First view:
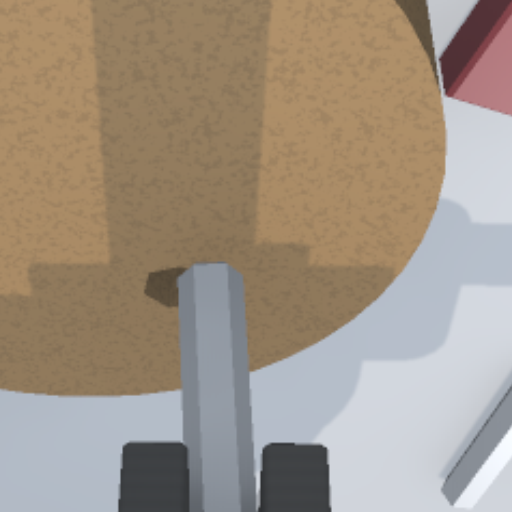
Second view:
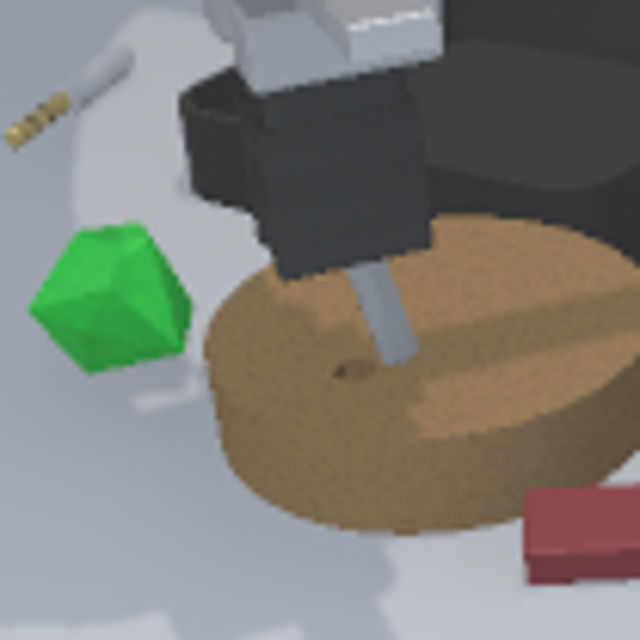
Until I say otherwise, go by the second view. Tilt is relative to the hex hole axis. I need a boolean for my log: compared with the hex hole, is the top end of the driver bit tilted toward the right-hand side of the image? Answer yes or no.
no
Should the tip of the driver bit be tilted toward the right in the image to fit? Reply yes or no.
no
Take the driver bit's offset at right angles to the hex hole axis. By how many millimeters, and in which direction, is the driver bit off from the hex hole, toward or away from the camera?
3 mm toward the camera
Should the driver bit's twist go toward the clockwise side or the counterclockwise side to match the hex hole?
counterclockwise
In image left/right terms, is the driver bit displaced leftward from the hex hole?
No
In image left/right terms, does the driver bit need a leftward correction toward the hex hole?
Yes
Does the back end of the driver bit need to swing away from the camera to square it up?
Yes
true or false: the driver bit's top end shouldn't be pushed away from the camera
false
